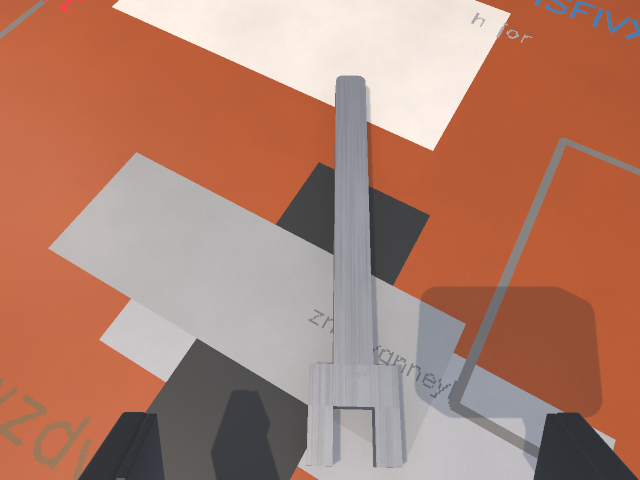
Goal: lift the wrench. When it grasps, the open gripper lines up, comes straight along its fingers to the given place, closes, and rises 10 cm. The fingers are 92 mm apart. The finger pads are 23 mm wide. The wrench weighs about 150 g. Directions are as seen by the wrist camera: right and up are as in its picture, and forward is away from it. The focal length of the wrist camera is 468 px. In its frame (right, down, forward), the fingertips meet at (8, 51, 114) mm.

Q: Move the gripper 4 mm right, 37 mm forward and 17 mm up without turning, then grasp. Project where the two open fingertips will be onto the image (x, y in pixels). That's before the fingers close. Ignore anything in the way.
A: (212, 346) and (496, 347)

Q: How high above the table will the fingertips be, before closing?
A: 17 mm

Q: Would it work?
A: No

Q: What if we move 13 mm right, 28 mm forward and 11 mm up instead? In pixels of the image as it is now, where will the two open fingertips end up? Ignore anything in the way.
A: (236, 373) and (538, 374)

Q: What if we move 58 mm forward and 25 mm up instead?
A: (215, 312) and (465, 313)
